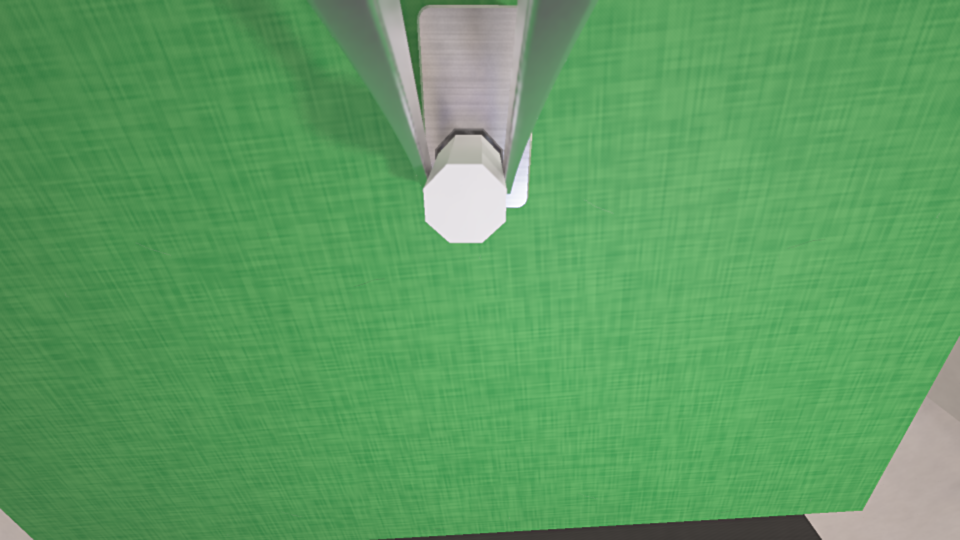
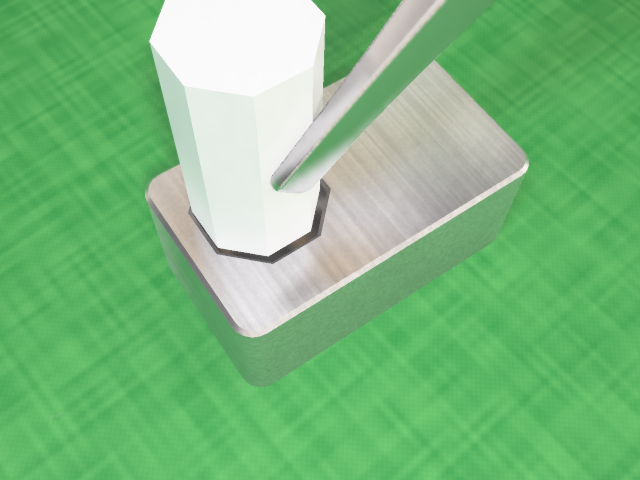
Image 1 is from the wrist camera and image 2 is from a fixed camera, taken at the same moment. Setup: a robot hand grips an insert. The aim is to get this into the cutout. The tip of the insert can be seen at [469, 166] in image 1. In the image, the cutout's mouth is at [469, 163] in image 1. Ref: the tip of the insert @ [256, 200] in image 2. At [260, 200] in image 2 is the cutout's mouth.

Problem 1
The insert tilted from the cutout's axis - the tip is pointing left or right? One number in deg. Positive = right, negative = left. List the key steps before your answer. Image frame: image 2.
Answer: Tip at [256, 200]
50 mm back along its center line: [243, 72]
If it were straight, that would be at [243, 72]
The difference has a component of 0.0 px left
At about 4.88 px/mm, that's 0.0 / 4.88 = 0.0 mm
Its back end leans asin(0.0 / 50) = 0° that way
So: 0
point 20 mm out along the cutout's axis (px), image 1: [468, 173]
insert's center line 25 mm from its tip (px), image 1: [467, 179]
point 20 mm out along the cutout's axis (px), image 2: [255, 157]
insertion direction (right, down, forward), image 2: [-0.02, 0.48, 0.88]
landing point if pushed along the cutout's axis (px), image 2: [256, 202]
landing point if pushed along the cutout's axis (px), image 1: [469, 165]
